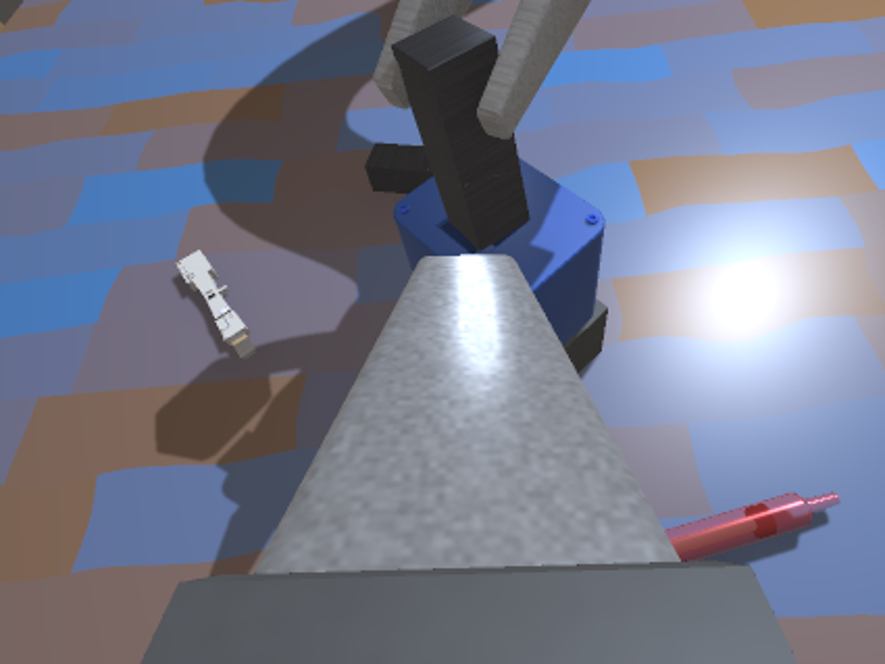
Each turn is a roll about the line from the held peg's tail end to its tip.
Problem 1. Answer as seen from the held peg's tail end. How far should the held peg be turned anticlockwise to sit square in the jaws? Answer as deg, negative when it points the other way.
27.1
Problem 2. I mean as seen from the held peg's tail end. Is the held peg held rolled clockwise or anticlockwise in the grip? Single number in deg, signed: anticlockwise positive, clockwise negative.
-27.1
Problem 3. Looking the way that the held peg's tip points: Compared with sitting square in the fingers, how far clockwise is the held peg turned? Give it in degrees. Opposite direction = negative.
27.1
